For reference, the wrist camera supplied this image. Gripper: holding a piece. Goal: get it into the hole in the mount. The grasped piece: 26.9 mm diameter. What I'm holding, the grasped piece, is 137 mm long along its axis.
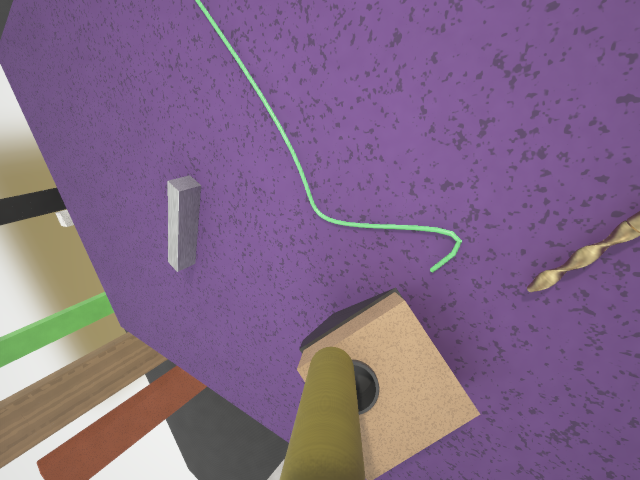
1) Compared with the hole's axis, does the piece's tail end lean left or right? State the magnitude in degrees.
0 deg
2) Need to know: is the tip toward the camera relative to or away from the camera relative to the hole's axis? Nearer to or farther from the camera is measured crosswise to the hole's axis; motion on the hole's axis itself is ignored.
Toward
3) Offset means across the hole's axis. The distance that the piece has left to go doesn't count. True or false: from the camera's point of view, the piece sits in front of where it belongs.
True
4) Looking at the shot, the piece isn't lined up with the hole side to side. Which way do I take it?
Right
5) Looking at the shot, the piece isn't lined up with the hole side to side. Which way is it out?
Left
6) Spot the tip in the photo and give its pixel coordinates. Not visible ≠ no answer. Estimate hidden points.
[331, 368]
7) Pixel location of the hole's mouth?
[352, 388]
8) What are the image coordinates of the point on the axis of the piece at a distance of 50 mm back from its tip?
[328, 412]
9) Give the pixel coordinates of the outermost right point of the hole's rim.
[375, 389]
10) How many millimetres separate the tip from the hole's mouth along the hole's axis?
1.3 mm
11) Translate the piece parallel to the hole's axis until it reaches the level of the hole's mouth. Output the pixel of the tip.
[331, 368]
